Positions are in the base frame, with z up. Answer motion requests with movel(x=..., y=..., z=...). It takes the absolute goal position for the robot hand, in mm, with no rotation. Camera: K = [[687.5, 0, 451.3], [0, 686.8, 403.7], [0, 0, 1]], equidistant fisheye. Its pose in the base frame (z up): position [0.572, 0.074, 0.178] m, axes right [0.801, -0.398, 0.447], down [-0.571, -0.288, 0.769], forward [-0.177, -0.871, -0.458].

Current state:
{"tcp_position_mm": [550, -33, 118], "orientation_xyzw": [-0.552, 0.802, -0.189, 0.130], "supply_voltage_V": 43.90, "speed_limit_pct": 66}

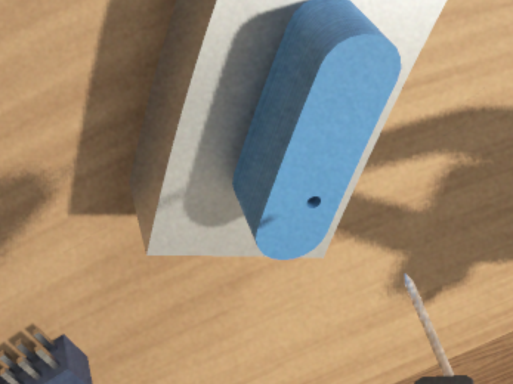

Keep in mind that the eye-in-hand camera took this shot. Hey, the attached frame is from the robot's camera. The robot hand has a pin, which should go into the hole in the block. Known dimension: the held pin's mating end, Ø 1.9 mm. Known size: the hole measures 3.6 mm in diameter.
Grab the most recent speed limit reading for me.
66%

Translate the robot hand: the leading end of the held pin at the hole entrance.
movel(x=541, y=-30, z=87)
